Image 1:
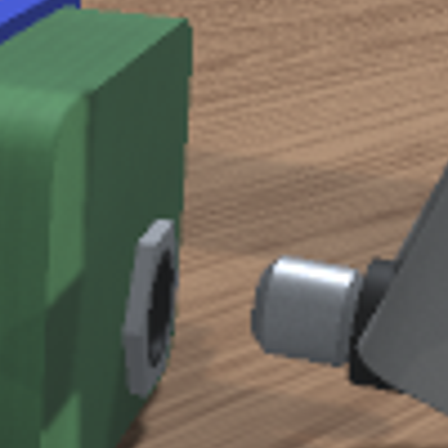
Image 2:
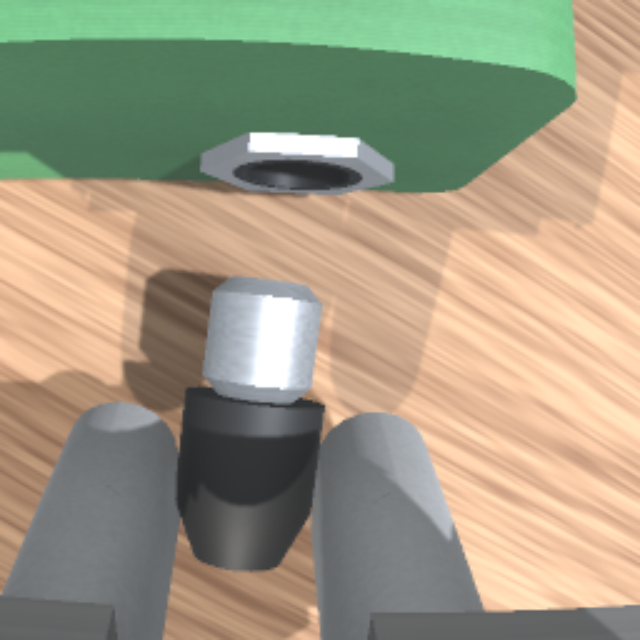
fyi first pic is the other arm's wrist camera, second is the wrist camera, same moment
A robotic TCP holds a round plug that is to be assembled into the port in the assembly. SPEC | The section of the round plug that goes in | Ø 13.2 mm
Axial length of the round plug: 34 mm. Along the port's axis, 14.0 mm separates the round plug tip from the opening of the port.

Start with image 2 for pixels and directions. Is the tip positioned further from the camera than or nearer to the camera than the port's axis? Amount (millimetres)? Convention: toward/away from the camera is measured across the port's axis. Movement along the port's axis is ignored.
nearer, 3.6 mm

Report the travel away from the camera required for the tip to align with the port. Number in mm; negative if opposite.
3.6

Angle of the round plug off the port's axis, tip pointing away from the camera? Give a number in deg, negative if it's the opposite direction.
-2.5

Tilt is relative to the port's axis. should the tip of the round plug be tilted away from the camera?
yes

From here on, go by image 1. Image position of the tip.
(260, 301)

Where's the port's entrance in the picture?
(160, 308)

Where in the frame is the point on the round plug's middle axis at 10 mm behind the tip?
(333, 315)

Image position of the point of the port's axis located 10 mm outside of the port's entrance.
(232, 316)

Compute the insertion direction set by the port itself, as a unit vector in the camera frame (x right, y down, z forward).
[-0.99, -0.10, 0.12]

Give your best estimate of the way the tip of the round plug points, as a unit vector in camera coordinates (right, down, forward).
[-0.97, -0.16, 0.19]

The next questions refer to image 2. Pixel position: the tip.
(269, 281)

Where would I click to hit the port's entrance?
(297, 175)

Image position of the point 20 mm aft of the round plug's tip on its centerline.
(249, 446)

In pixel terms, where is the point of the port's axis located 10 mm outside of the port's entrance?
(294, 253)

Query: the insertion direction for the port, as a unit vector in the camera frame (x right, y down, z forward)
[0.04, -1.00, -0.06]

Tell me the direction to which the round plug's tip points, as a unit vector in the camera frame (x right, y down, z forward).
[0.13, -0.99, -0.10]

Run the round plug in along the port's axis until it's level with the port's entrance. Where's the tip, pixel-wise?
(275, 167)

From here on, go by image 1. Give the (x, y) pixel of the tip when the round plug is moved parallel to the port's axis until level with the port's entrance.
(157, 289)

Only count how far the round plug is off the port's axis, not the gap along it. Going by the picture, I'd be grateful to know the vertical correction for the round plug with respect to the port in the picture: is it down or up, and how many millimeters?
Down, 2.5 mm
